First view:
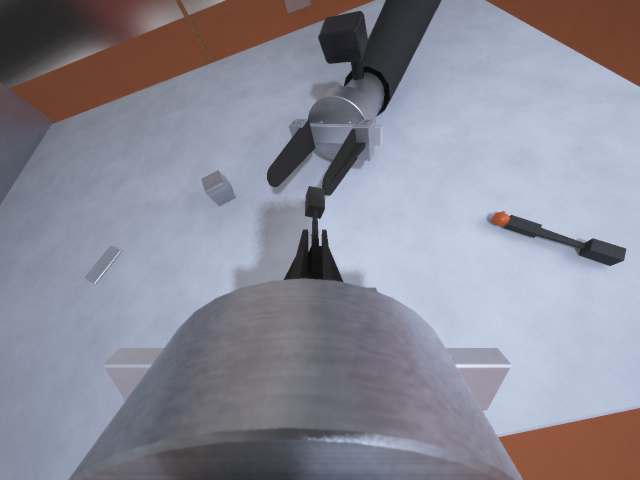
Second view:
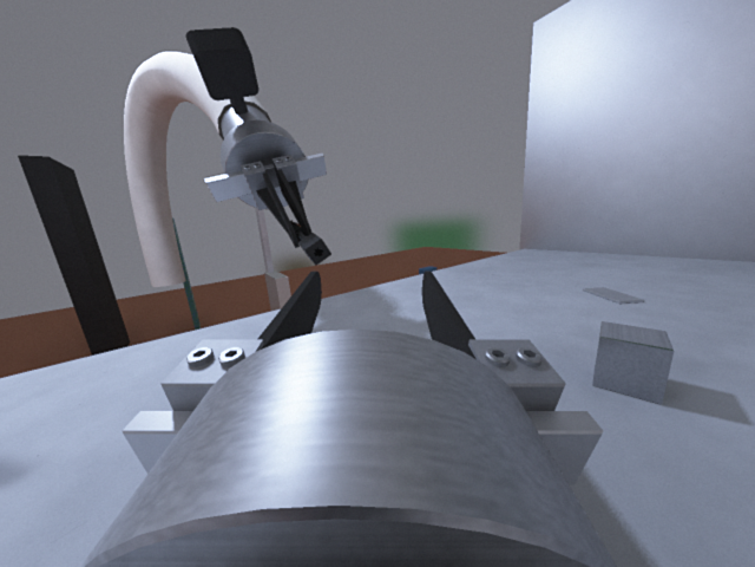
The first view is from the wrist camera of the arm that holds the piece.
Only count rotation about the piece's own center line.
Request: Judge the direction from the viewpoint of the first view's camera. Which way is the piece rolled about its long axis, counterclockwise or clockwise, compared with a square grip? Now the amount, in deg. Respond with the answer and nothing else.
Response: 16.2° clockwise
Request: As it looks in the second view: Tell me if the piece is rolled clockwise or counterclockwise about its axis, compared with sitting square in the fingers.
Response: counterclockwise
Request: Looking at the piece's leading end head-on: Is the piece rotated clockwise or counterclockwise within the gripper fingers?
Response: counterclockwise
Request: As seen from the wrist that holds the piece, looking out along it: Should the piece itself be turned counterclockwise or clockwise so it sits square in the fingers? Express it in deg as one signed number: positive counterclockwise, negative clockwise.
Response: 16.2
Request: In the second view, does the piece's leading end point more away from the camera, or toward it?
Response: toward
